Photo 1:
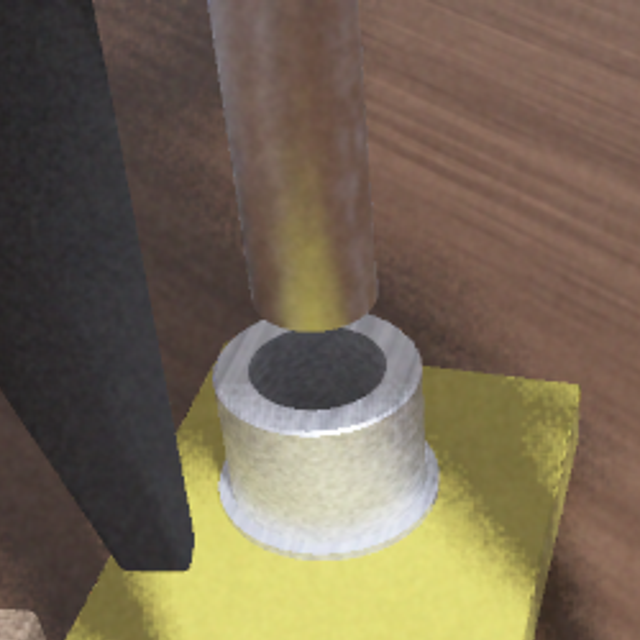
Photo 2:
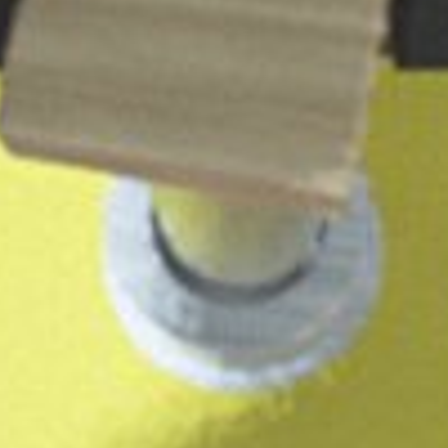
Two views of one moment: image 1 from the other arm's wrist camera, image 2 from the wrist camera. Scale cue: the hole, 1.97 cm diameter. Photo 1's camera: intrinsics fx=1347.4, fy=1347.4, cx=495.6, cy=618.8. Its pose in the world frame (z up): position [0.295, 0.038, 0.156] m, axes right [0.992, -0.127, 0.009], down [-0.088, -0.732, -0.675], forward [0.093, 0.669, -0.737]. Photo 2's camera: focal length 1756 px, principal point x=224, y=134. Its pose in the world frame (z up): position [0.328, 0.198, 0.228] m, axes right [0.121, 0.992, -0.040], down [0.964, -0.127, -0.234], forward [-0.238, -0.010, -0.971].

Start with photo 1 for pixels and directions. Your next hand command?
It's lined up and straight, so guide it straight in.
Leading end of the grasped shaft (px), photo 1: x=315, y=294
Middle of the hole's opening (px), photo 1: x=317, y=366
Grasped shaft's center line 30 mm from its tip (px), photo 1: x=292, y=82
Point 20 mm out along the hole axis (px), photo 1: x=304, y=243
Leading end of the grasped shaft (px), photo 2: x=242, y=202
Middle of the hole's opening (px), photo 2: x=237, y=218
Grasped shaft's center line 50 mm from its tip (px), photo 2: x=219, y=73
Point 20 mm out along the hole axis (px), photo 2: x=231, y=180
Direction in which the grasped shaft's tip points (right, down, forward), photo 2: [0.05, 0.23, 0.97]
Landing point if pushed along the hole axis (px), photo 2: x=245, y=223
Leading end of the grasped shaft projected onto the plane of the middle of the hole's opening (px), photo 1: x=322, y=363
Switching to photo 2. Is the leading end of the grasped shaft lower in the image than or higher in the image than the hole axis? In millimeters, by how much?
Lower, 1 mm
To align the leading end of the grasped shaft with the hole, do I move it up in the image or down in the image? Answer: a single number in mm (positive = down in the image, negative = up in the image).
-1
